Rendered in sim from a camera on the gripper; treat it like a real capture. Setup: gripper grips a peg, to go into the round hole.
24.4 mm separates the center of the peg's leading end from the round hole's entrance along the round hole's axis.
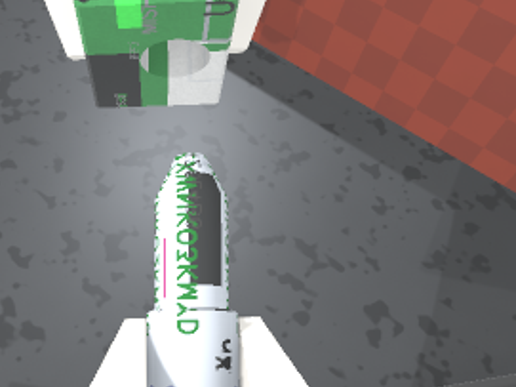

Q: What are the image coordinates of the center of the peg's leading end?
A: (190, 158)

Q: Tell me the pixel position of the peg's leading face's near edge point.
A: (190, 153)

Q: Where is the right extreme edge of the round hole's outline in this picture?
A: (210, 57)

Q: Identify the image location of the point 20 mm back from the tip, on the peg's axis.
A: (191, 248)

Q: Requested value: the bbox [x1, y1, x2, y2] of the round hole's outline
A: [140, 39, 210, 77]

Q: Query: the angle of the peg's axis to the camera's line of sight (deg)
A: 69.9

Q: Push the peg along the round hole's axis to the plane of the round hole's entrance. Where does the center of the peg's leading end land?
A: (188, 55)

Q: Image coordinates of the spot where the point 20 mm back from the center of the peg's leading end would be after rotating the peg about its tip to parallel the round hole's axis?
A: (192, 247)

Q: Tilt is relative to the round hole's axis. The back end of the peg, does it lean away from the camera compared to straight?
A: Yes

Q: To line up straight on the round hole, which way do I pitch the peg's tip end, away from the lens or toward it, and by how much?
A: Away from the lens, 1.8°

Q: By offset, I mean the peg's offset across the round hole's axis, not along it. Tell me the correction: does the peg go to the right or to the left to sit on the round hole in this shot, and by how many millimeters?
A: To the left, 3.0 millimeters

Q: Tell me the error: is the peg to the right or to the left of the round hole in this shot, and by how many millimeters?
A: To the right, 3.0 millimeters

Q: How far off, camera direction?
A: 1.5 mm too close to the camera.

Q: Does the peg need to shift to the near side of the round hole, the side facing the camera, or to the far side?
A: far

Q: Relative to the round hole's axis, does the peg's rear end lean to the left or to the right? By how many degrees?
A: 0.9 degrees left
